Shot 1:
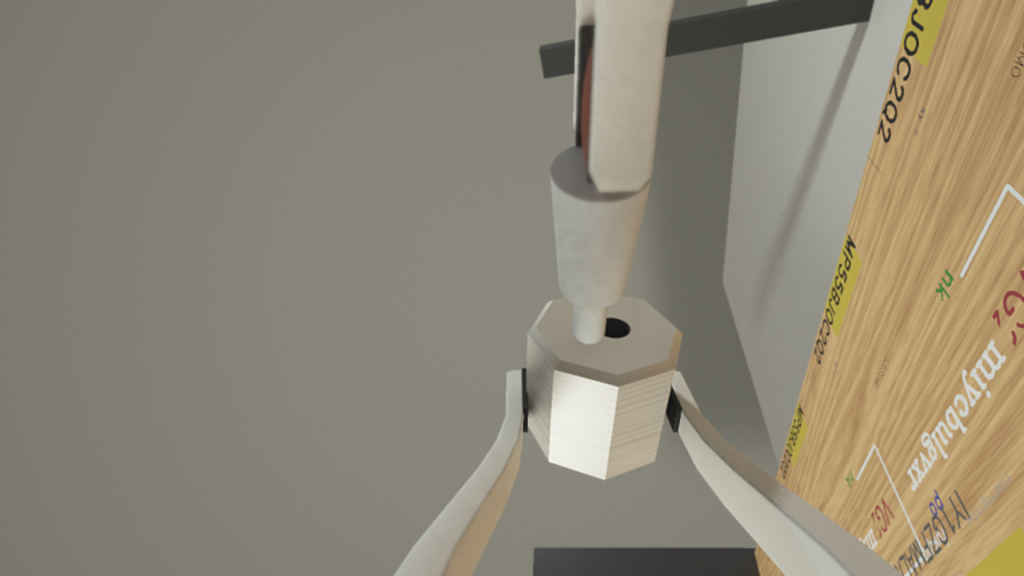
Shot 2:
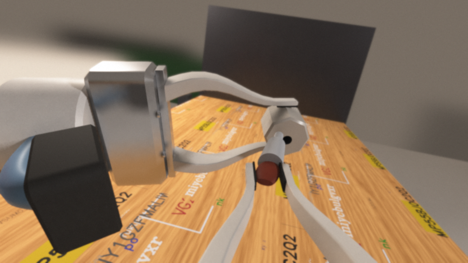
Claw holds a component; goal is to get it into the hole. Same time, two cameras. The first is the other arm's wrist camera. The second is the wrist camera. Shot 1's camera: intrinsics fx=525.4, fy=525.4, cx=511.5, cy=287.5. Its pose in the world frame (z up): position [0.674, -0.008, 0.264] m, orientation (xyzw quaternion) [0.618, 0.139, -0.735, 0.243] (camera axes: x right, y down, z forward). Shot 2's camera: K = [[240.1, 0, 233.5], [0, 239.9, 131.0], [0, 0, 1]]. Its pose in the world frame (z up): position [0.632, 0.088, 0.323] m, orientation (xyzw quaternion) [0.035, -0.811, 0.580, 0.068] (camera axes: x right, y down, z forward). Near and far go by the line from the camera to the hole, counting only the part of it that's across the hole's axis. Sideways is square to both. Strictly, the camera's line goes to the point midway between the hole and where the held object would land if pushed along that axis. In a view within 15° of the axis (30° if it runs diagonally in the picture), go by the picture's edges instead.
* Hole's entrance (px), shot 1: [613, 327]
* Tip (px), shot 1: [588, 331]
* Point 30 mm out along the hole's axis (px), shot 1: [629, 198]
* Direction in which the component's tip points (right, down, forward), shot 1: [0.07, 0.66, 0.75]
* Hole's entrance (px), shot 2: [286, 140]
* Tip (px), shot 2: [279, 135]
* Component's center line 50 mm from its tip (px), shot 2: [266, 174]
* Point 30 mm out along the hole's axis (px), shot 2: [295, 165]
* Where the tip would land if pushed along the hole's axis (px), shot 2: [278, 132]
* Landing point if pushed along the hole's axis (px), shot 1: [587, 349]
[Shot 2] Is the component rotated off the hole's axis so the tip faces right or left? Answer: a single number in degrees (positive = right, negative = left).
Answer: 14
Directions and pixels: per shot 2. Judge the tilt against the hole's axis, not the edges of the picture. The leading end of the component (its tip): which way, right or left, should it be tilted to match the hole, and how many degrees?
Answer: Left, 14°
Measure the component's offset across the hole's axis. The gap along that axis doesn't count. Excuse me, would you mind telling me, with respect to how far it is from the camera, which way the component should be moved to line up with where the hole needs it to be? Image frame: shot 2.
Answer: Farther from the camera
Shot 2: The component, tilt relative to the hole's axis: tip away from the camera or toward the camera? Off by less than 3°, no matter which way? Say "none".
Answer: Away
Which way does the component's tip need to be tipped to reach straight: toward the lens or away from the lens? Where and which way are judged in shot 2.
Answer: Toward the lens, by 10°.
